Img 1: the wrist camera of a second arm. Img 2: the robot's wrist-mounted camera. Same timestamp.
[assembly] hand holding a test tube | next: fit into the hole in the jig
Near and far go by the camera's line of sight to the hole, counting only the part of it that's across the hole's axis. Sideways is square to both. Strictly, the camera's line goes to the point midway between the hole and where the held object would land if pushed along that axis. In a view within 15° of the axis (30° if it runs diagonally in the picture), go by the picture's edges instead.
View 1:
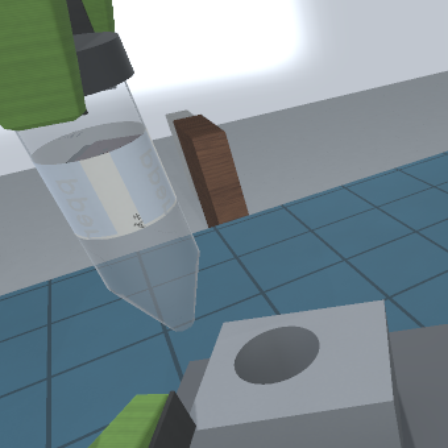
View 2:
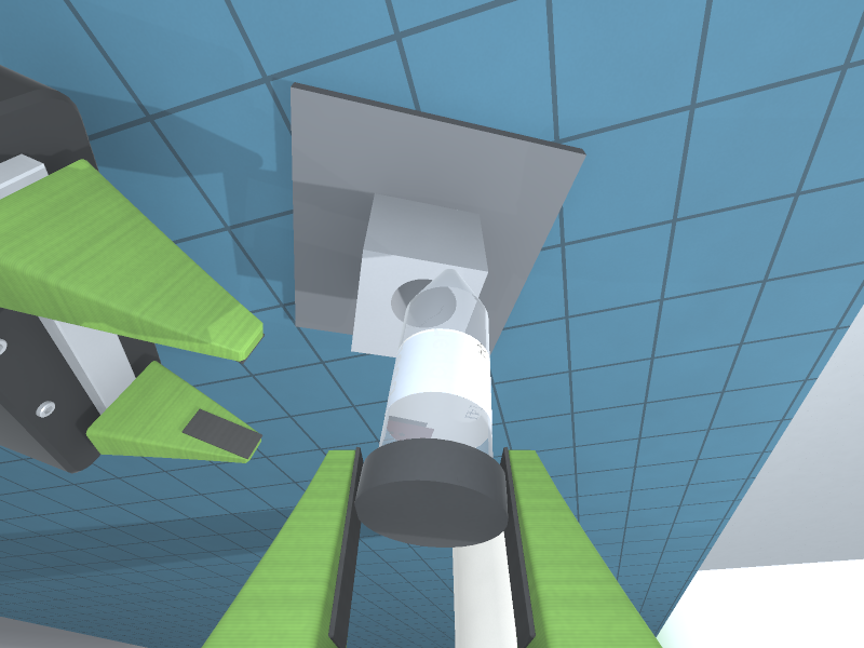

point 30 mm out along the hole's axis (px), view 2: [422, 377]
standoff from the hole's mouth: 10.6 mm
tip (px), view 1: [183, 324]
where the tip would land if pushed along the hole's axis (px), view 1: [196, 356]
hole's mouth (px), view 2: [423, 304]
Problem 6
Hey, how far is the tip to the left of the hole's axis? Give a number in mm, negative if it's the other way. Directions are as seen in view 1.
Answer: 18.3
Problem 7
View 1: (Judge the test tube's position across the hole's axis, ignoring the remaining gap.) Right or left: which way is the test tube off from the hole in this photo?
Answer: It's off to the left.
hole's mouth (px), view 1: [277, 353]
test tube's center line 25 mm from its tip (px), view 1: [141, 240]
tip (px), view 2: [450, 276]
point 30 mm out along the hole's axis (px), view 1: [246, 251]
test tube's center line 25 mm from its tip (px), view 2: [444, 339]
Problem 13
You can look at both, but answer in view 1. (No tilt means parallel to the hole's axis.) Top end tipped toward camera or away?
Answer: toward
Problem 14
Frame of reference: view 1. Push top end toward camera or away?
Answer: away
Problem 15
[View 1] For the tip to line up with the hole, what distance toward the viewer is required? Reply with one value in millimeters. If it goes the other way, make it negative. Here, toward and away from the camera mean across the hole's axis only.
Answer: 11.2
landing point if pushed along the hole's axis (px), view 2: [448, 254]
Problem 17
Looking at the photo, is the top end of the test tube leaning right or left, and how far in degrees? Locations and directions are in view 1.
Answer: Left, 3.2°
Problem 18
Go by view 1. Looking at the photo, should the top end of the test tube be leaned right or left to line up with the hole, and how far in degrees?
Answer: Right, 3.2°
